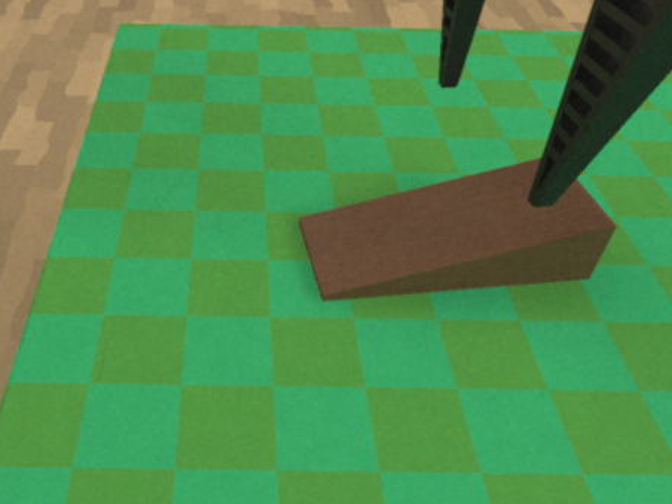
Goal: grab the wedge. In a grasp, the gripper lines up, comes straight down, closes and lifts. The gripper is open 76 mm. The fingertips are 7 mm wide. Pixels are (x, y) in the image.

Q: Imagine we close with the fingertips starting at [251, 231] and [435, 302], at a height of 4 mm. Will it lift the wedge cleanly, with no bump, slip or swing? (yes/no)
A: no
